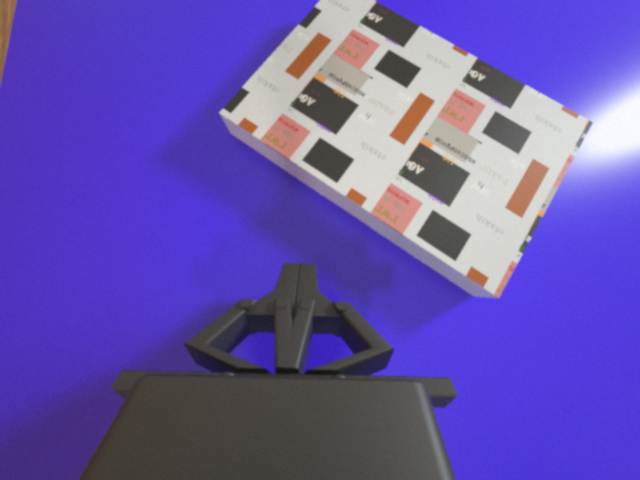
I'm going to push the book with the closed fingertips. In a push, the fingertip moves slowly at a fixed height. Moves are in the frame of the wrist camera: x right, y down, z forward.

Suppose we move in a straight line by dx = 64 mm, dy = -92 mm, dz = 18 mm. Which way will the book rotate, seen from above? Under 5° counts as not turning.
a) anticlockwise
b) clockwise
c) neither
c
